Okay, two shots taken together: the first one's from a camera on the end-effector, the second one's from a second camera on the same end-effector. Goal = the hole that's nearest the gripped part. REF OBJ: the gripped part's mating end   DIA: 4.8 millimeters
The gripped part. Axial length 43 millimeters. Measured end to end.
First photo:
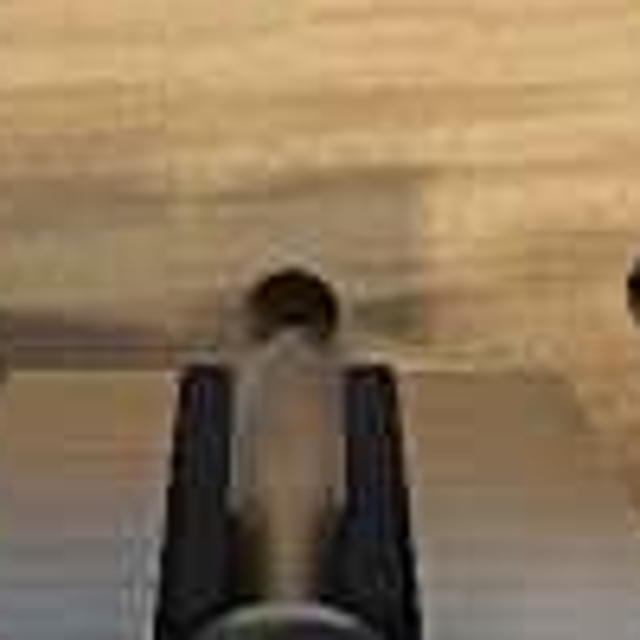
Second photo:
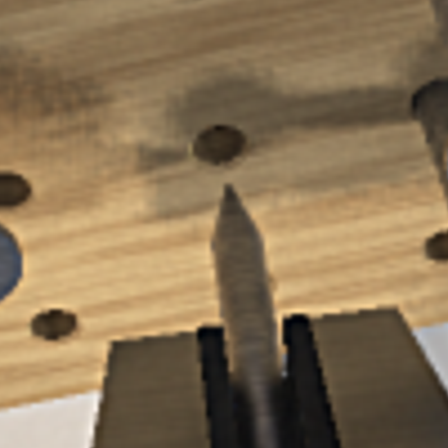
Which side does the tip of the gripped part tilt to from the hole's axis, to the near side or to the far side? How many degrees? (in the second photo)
1° to the far side
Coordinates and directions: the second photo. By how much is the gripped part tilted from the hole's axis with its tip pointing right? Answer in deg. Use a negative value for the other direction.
2
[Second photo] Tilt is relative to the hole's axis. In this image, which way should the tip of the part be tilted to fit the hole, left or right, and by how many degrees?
Left, 2 degrees
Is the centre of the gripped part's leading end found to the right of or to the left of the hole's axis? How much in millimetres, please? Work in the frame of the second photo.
0 mm
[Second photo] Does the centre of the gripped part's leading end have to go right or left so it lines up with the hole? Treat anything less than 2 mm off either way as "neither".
neither
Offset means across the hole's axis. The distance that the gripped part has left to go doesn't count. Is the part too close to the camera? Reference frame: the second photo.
No.
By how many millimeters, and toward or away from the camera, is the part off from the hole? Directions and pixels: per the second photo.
1 mm away from the camera.
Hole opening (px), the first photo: (293, 316)
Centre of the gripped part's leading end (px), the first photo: (287, 334)
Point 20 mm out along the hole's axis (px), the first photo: (280, 457)
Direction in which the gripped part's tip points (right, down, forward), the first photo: [0.00, -0.46, 0.89]
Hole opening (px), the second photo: (219, 149)
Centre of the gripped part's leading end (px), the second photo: (228, 187)
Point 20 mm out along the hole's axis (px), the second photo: (251, 307)
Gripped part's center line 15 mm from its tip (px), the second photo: (246, 307)
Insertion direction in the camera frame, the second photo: [-0.07, -0.75, 0.66]
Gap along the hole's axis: 5 mm
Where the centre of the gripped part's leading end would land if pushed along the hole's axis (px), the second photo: (221, 153)
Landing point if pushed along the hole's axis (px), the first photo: (290, 306)
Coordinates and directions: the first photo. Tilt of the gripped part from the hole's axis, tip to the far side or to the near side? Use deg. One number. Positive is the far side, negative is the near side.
0
